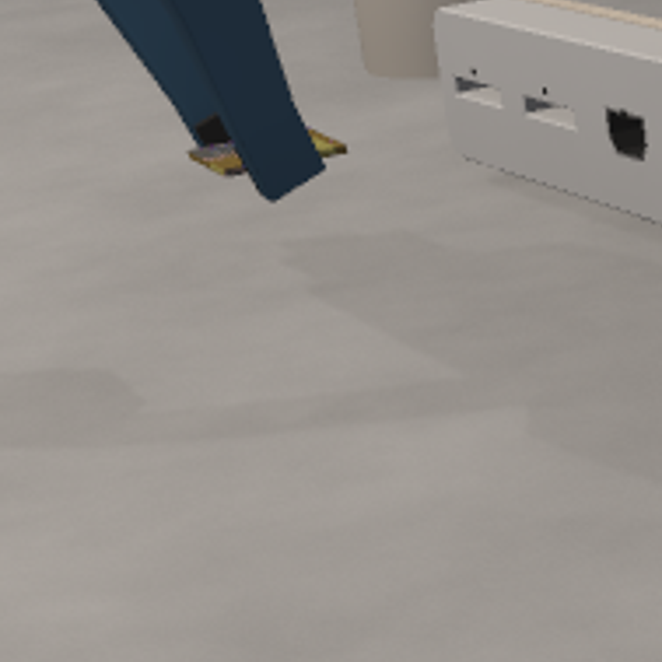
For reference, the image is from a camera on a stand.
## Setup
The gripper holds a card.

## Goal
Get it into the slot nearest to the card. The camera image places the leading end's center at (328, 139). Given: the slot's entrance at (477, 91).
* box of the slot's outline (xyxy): [453, 77, 501, 106]
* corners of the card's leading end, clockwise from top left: (308, 127), (347, 144), (348, 153), (309, 134)
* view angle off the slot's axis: 65.5°
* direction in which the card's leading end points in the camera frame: [0.81, -0.22, 0.55]
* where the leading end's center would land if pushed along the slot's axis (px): (488, 104)

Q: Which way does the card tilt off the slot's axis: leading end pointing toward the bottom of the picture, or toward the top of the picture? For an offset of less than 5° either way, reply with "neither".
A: neither

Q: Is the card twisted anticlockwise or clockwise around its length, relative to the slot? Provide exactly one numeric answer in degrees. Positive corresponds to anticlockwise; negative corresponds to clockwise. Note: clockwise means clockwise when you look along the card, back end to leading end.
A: -2.6

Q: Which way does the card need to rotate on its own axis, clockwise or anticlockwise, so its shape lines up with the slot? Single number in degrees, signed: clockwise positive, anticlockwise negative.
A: -2.6

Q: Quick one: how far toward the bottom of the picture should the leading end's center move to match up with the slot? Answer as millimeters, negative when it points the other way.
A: -3.7

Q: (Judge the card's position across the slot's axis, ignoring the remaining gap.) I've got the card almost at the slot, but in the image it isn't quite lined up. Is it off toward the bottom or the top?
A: bottom

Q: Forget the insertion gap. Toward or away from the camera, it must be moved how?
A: Away from the camera
